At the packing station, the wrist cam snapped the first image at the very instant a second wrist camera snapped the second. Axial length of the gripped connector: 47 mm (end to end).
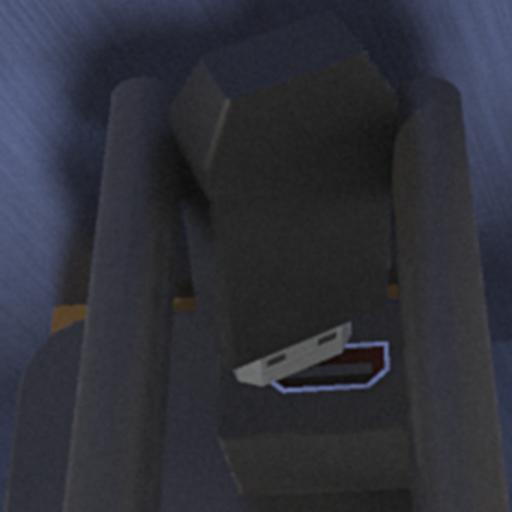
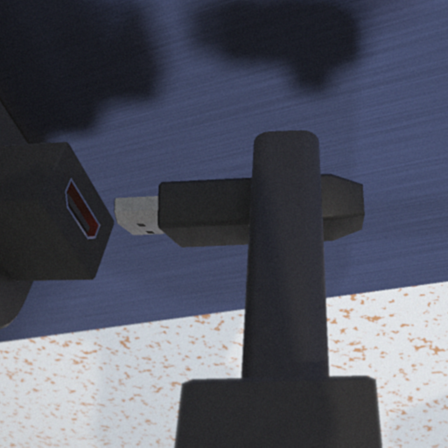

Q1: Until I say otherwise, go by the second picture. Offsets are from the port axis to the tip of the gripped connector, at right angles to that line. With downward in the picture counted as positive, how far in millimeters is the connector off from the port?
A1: +1.5 mm
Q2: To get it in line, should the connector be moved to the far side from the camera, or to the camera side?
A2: To the far side from the camera, 4.6 mm.
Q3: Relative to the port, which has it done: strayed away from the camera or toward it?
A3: toward
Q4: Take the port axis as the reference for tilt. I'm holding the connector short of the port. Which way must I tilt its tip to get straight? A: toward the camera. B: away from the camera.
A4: B
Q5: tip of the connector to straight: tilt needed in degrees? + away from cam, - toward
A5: +8°
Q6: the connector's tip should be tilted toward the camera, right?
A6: no
